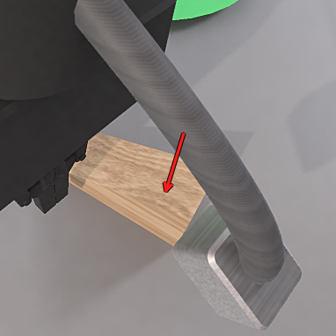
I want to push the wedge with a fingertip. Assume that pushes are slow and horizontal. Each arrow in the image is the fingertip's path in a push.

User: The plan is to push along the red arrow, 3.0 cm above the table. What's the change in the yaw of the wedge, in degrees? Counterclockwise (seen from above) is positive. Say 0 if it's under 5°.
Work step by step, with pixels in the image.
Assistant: The push goes from [183, 133] to [166, 190].
In the image, it goes mostly down.
The center of mass is at [139, 182]. Projected to the push's height, it's at [141, 172].
The push's line passes right of the center of mass.
Pushing down, right of the center of mass, turns it clockwise.
Answer: -29
